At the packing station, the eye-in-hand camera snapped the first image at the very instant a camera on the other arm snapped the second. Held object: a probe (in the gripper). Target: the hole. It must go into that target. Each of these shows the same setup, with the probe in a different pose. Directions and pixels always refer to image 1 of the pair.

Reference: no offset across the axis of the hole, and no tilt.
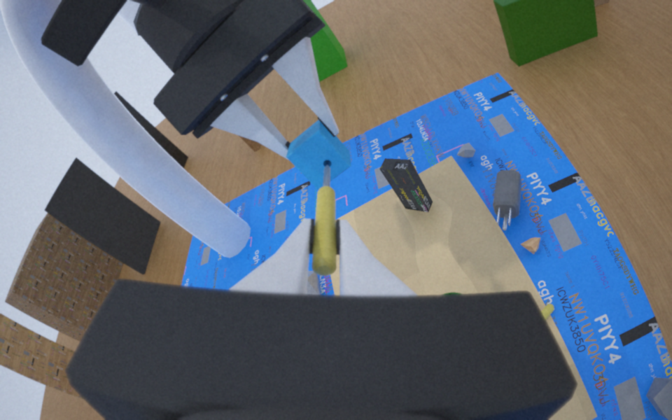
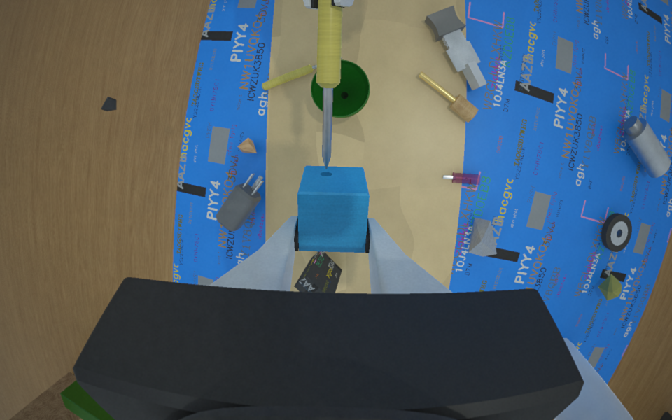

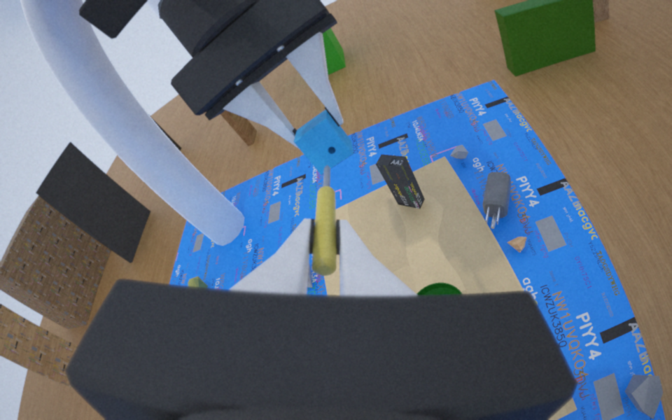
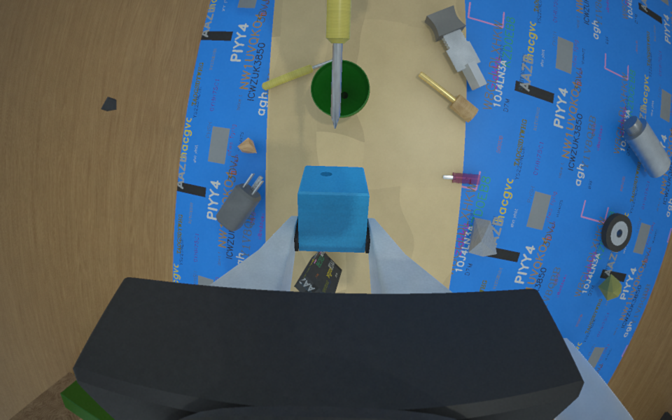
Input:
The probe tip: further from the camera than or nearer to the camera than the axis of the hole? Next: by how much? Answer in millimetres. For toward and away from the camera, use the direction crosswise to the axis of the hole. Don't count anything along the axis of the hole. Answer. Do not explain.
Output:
1.9 mm further
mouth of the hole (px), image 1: (331, 150)

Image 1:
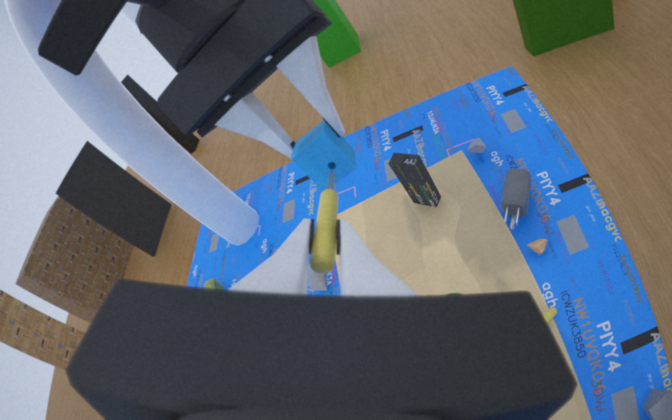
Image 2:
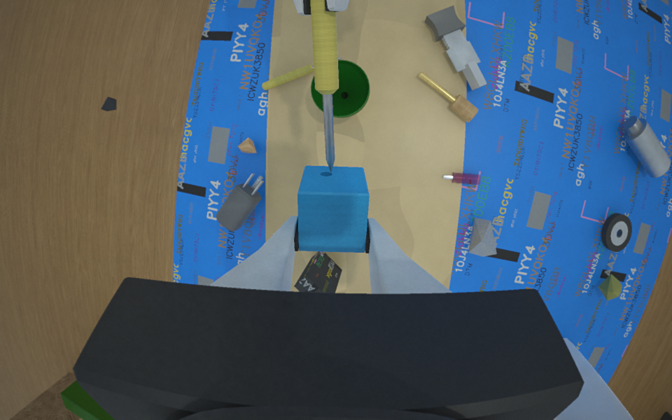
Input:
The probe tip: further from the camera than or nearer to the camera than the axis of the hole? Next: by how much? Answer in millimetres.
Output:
3.3 mm further
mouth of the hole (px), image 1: (331, 165)
